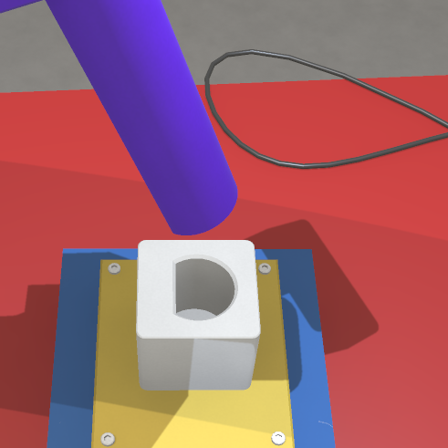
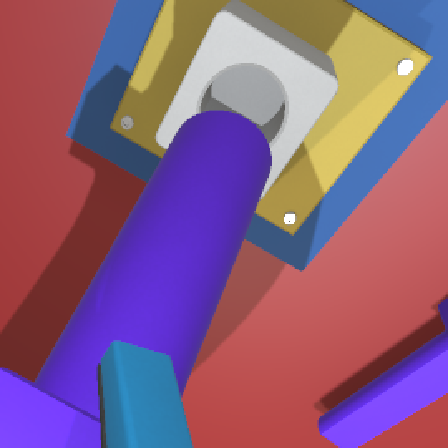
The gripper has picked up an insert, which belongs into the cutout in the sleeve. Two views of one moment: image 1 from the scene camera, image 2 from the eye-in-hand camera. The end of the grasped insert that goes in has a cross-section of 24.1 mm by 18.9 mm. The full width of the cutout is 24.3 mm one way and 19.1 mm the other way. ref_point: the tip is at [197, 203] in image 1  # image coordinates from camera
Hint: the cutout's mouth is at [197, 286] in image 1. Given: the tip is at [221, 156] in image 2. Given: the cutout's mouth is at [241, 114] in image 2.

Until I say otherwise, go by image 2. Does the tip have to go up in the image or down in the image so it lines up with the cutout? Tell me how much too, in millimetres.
0.4 mm up
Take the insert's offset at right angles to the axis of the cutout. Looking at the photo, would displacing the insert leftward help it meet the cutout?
No
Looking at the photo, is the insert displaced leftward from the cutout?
Yes
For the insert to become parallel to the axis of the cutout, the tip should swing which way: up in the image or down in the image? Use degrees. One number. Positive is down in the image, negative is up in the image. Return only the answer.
18
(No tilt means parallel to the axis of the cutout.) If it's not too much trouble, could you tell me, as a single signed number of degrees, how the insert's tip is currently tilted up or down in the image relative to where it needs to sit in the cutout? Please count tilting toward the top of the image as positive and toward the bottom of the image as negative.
+18°
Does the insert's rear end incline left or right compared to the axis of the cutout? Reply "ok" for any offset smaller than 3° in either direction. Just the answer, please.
Left
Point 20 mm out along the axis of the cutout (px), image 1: [199, 247]
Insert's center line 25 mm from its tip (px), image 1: [167, 141]
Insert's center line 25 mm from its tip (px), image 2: [188, 225]
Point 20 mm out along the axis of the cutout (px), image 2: [235, 133]
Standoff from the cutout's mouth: 38.3 mm
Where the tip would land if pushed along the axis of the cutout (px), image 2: [235, 115]
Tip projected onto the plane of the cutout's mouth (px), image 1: [194, 283]
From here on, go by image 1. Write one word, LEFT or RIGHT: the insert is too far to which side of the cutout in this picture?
LEFT
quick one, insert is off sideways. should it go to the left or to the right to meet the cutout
to the right
